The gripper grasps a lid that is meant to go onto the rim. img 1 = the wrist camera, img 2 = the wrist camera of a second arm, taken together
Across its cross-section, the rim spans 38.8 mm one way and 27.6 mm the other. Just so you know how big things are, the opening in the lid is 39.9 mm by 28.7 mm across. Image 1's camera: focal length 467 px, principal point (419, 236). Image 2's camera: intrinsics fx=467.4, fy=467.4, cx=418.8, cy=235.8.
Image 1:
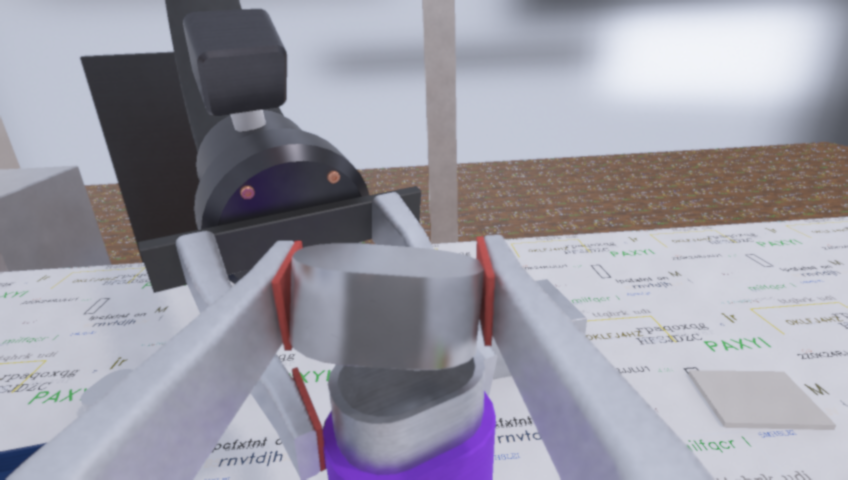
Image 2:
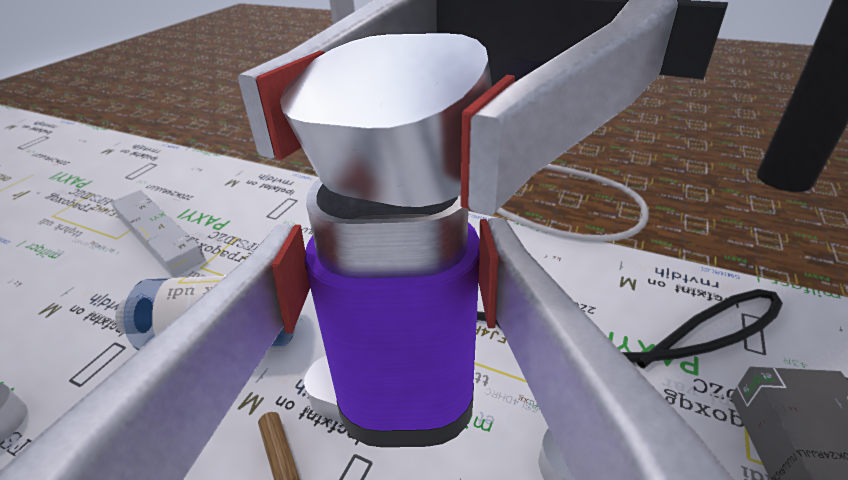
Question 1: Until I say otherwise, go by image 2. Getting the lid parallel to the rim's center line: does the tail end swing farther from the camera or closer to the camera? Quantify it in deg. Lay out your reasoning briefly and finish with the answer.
Leading end at (405, 152)
10 mm back along its center line: (392, 115)
If it were straight, that would be at (403, 109)
The difference has a component of 3.1 px closer to the camera
At about 1.78 px/mm, that's 3.1 / 1.78 = 1.7 mm
Its tail end leans asin(1.7 / 10) = 10° that way, so its leading end points farther from the camera
So: Farther, 10°
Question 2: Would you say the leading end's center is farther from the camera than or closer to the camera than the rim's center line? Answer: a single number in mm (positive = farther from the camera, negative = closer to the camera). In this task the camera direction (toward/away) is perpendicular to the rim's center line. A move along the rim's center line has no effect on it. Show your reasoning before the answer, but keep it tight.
Image 2: leading end at (405, 152), rim at (387, 190)
Image 1: leading end at (384, 339), rim at (407, 369)
Let g be the gap along the axis, d the offset away from image 2's camera, and s the offset to the right in image 2
s ≈ 4.8 mm
In image 2 it looks 8.1 mm out along the axis: 0.86 g + 0.51 d - 0.01 s = 8.1
In image 1 it looks 7.2 mm out along the axis: 0.76 g - 0.56 d - 0.32 s = 7.2
Solving: g = 10.4 mm, d = -1.5 mm
So: -1.5
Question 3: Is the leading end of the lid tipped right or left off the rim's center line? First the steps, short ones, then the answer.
Leading end at (405, 152)
10 mm back along its center line: (392, 115)
If it were straight, that would be at (403, 109)
The difference has a component of 10.9 px left
At about 4.74 px/mm, that's 10.9 / 4.74 = 2.3 mm
Its tail end leans asin(2.3 / 10) = 13° that way, so its leading end points right
So: Right
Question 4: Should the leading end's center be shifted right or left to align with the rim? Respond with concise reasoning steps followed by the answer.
Leading end at (405, 152), rim at (387, 190)
Gap along the axis ≈ 10.4 mm
Pushed straight on, it lands at (408, 192)
Its miss has a component of 20.1 px right
Scale that way ≈ 4.18 px/mm
Offset = 20.1 / 4.18 = 4.8 mm
So: Left
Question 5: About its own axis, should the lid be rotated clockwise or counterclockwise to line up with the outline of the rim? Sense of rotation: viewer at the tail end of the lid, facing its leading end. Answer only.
Counterclockwise
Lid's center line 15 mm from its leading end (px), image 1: (388, 276)
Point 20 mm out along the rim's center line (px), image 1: (404, 300)
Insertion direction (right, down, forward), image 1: [0.03, 0.91, 0.42]
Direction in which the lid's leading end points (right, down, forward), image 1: [-0.07, 0.99, 0.16]
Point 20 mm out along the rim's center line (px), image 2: (380, 110)
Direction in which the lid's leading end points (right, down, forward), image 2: [0.25, 0.65, 0.71]
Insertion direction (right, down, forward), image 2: [0.04, 0.81, 0.59]
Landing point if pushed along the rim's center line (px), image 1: (387, 373)
